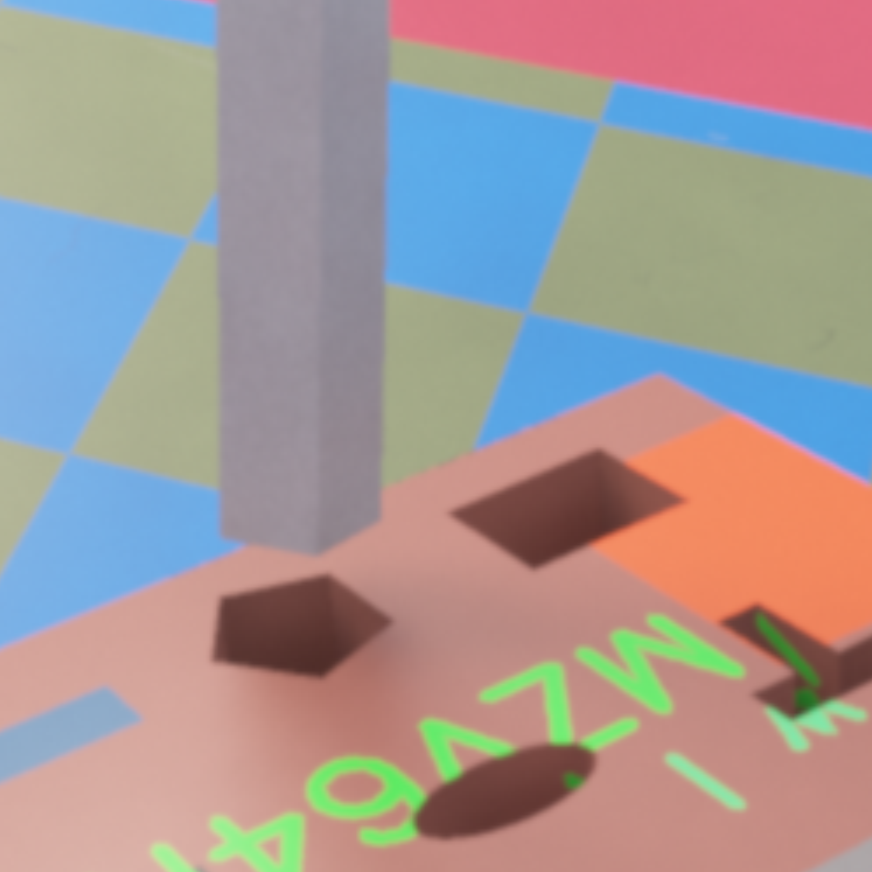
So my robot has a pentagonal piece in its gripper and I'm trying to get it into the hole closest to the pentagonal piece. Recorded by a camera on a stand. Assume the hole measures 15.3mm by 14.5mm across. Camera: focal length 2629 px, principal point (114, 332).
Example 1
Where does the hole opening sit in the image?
(295, 625)

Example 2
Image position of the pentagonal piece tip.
(293, 518)

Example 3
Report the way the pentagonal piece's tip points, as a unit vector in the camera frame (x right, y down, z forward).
[0.02, 0.92, 0.38]

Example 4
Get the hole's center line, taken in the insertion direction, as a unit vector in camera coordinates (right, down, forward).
[0.12, 0.89, 0.45]

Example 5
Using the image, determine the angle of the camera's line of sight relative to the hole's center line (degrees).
57°

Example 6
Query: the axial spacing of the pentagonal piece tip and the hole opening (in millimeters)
7.3 mm

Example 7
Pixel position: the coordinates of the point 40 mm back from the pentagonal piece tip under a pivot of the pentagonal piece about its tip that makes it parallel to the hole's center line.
(244, 55)

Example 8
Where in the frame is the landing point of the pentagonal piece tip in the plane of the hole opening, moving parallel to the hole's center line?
(302, 594)

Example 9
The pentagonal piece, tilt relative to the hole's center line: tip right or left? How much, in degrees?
left, 6°

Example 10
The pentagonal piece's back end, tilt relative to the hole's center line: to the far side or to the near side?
far side

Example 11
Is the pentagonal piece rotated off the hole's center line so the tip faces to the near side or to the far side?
near side

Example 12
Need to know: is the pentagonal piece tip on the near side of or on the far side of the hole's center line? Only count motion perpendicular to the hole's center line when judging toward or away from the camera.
far side

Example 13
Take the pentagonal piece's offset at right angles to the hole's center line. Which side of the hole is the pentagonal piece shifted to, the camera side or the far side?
The far side, 4.4 mm.
